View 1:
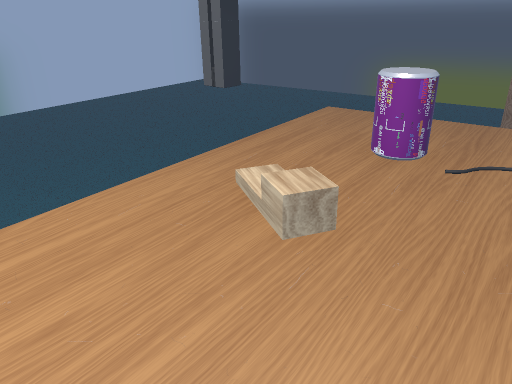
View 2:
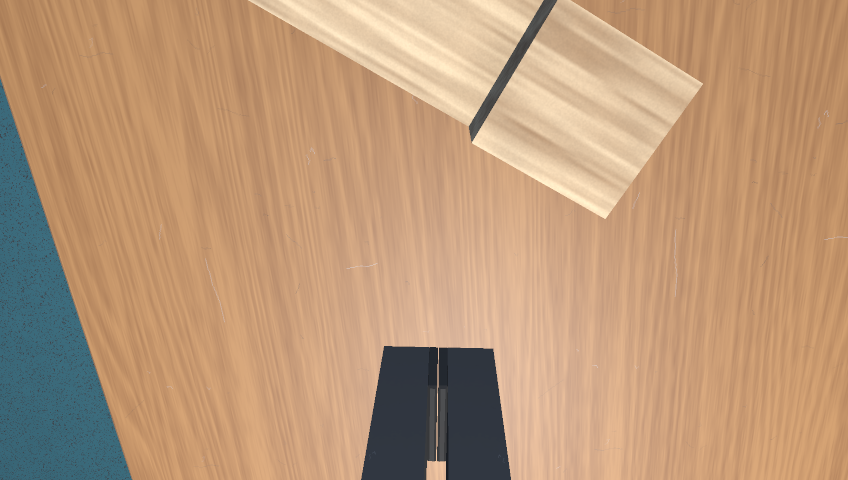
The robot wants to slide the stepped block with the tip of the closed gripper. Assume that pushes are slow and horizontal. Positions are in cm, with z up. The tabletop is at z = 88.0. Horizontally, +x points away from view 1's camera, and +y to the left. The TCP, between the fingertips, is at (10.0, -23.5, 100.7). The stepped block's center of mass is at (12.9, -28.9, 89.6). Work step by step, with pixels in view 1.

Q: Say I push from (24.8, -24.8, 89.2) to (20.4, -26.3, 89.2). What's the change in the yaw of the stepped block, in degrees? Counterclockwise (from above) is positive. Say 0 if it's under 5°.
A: Center of mass: (286, 194)
Path: (246, 159) to (259, 171)
The line of the push goes through the center of mass.
That leaves almost no lever to turn it.
Answer: 0
